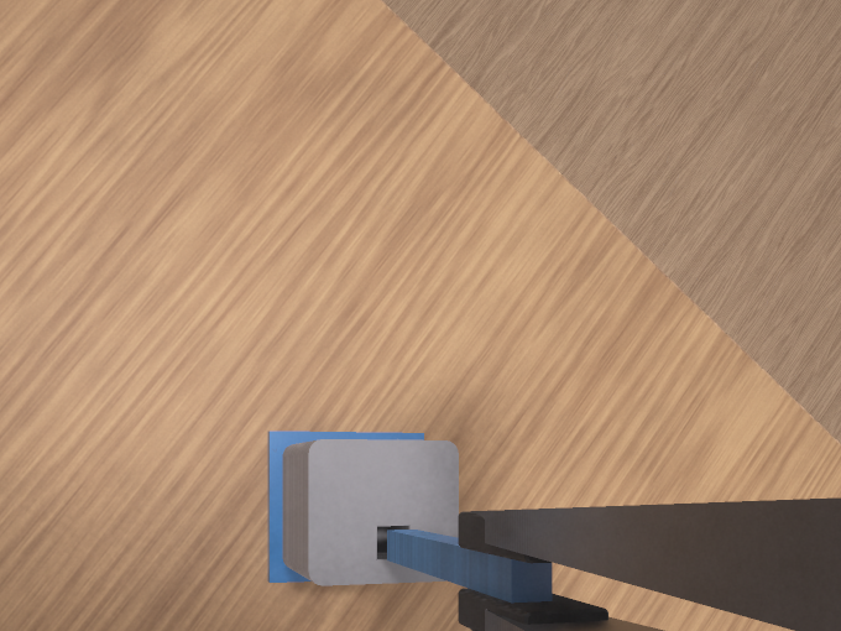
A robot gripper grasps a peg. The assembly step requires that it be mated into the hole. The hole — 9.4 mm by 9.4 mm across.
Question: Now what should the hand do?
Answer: It's lined up and straight, so push it straight in.
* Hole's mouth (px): (393, 542)
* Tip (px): (401, 544)
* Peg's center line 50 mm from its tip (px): (472, 563)
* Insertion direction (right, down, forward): [-0.27, 0.00, 0.96]
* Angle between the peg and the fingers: 0°
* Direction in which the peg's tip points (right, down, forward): [-0.27, 0.00, 0.96]
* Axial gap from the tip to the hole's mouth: 0.007 m
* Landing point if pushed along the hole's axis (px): (394, 542)
